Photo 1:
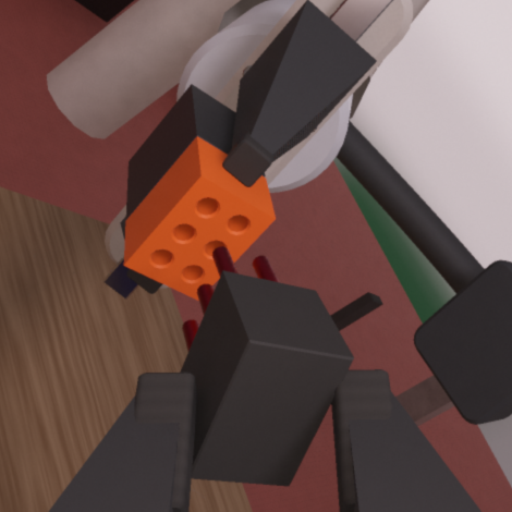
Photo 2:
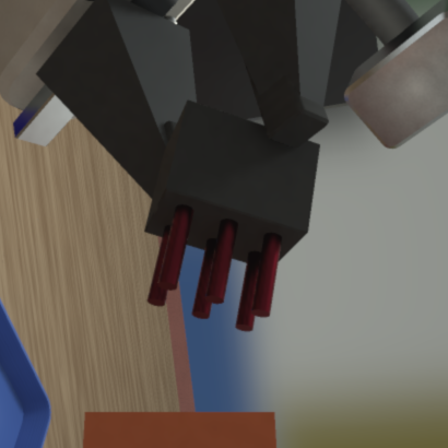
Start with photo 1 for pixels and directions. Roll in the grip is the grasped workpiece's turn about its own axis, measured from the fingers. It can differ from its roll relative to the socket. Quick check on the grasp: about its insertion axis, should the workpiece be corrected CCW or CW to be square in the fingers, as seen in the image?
CCW

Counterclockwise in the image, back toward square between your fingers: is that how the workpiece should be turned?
Yes

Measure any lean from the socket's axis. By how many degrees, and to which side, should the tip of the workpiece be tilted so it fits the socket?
7.3° to the right

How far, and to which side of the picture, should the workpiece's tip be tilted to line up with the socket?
7.3° to the right

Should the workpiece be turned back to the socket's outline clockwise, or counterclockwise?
clockwise

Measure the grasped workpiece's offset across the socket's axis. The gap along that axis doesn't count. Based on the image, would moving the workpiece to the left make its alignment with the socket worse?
No

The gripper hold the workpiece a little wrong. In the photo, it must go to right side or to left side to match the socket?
Left side

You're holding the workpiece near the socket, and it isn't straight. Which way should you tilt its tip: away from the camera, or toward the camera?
toward

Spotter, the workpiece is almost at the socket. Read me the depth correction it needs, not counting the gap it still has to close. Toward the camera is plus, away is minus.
-3 mm

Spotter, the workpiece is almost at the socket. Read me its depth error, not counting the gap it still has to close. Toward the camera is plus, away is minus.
+3 mm
